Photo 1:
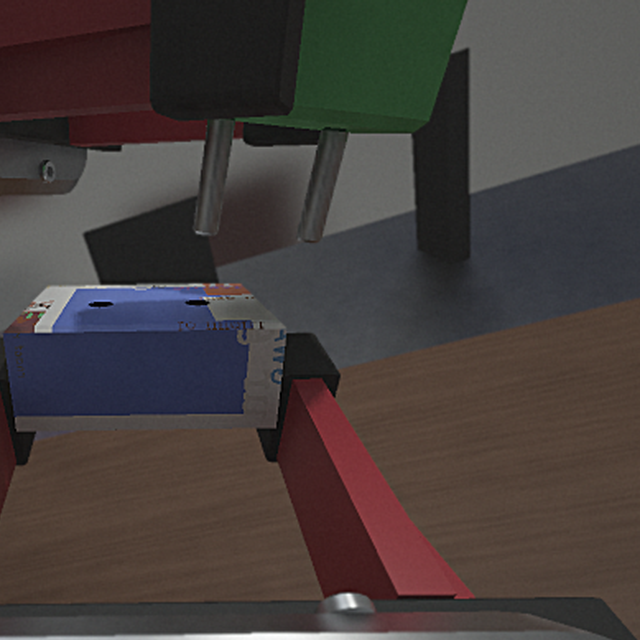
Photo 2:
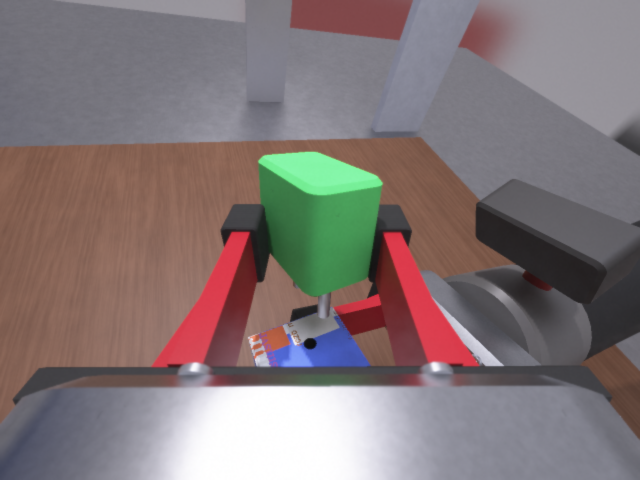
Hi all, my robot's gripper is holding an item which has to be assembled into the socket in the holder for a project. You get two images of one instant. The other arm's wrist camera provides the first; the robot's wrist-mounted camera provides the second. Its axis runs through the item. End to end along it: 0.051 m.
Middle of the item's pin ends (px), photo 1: (257,237)
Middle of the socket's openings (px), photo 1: (149,303)
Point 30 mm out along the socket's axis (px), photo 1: (147,128)
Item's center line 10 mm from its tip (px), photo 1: (269,175)
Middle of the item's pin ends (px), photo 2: (310,299)
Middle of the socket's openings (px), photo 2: (320,365)
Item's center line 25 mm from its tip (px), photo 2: (312,242)
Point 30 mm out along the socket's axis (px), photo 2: (322,308)
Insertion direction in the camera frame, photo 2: [-0.02, 0.81, 0.59]
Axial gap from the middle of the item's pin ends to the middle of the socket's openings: 1.24 cm
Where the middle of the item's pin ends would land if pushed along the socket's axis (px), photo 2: (310,320)
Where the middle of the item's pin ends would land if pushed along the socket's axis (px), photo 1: (251,306)
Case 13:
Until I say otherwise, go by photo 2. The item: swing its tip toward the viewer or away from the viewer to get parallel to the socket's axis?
Away
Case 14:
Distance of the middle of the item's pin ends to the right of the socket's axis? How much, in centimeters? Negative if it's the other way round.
-0.43
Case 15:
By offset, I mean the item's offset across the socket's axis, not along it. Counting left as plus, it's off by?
4.3 mm
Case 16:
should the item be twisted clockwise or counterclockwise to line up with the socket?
clockwise
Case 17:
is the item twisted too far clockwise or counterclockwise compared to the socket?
counterclockwise
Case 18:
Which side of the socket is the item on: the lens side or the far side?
the far side
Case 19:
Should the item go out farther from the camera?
No
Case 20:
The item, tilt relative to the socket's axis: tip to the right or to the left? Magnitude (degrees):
Left, 2°
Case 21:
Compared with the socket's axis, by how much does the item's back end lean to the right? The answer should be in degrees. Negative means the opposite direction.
2
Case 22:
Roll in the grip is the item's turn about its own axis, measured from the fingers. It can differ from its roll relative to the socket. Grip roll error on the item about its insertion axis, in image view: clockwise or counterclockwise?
counterclockwise
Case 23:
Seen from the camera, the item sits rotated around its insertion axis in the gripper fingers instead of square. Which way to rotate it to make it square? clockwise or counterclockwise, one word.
clockwise
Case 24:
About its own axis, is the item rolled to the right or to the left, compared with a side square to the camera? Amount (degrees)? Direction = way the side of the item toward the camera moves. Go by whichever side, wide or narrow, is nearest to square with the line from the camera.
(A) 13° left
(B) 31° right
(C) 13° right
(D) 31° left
B
